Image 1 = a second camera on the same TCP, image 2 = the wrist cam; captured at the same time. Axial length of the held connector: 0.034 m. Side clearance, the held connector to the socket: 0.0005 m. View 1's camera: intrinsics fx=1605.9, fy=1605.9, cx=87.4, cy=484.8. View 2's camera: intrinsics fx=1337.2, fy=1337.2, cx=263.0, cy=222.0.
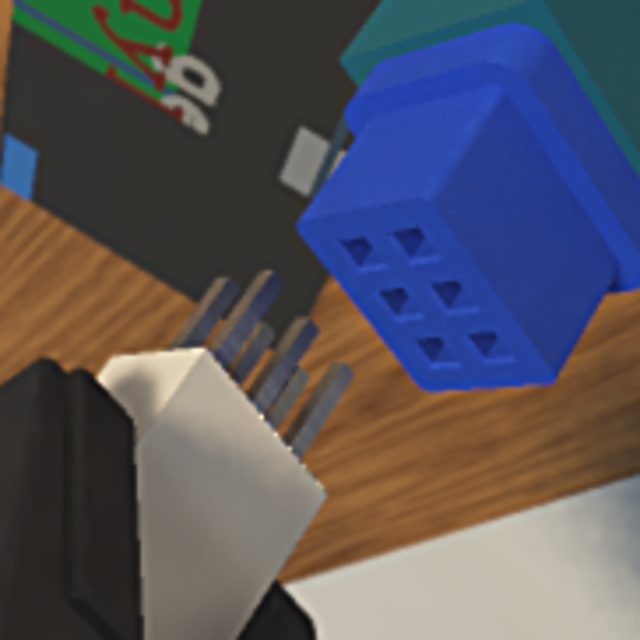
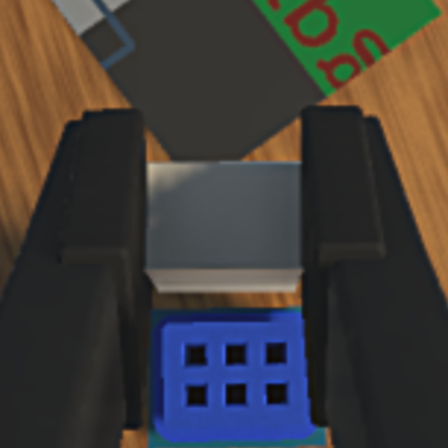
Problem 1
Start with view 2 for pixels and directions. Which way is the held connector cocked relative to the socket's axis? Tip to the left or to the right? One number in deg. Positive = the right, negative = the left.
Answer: 0

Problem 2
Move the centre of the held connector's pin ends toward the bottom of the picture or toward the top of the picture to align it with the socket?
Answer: Down

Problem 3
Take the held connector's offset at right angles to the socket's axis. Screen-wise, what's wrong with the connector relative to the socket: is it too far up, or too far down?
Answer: It's too far up on the screen.

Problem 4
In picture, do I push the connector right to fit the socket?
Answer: Yes

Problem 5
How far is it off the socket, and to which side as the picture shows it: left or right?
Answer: 0.9 mm to the left
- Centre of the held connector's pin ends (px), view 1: [286, 326]
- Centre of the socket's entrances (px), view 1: [424, 302]
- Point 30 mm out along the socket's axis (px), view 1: [213, 631]
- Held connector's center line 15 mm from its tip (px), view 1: [190, 468]
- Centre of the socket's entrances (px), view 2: [235, 373]
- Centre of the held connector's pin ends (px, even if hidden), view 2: [228, 255]
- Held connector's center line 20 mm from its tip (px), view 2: [225, 234]
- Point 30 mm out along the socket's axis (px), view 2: [232, 364]
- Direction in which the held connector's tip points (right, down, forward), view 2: [-0.01, 0.15, 0.99]
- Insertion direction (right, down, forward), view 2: [-0.01, 0.15, 0.99]
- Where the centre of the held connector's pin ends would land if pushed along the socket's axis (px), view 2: [228, 255]
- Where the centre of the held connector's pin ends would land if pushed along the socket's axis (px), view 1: [286, 325]
